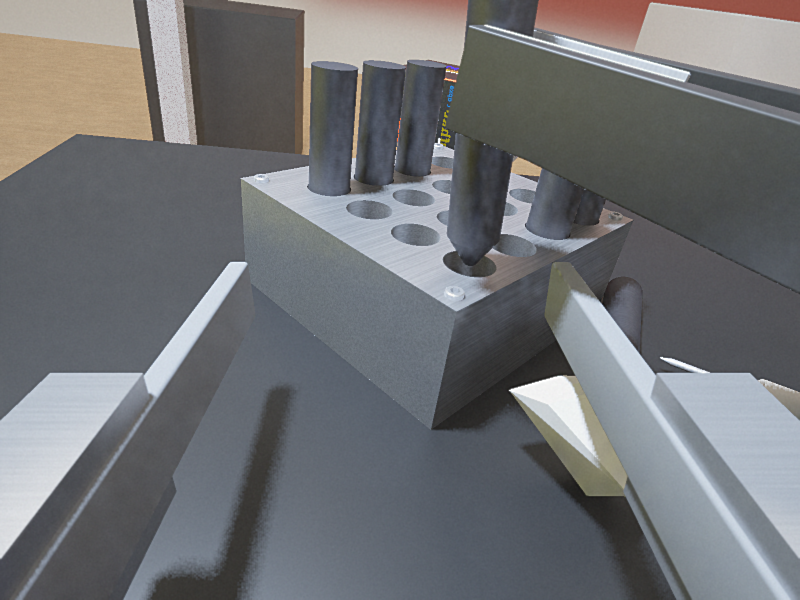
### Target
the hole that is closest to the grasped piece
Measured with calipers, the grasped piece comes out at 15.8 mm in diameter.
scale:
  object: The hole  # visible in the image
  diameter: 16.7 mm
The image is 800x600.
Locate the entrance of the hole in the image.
(469, 263)

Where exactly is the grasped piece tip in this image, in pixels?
(469, 262)

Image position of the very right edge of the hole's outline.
(496, 268)

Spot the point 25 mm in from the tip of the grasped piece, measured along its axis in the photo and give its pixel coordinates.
(479, 185)

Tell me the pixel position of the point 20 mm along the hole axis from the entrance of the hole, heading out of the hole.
(483, 202)

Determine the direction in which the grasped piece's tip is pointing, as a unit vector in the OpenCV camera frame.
[-0.03, 0.81, 0.58]

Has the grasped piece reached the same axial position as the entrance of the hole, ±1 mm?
yes

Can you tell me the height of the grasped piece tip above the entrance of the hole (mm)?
0.3 mm

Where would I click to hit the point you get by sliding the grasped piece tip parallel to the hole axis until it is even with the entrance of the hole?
(469, 263)

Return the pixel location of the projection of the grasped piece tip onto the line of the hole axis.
(469, 262)

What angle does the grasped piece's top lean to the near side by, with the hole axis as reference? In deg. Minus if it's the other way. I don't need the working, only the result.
+3

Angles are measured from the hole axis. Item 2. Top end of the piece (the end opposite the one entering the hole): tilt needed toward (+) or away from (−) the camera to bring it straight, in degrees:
-3°

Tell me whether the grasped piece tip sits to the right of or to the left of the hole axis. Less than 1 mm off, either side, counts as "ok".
ok

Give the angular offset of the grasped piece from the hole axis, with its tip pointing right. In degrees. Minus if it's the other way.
+5

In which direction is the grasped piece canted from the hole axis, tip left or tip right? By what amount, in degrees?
right, 5°
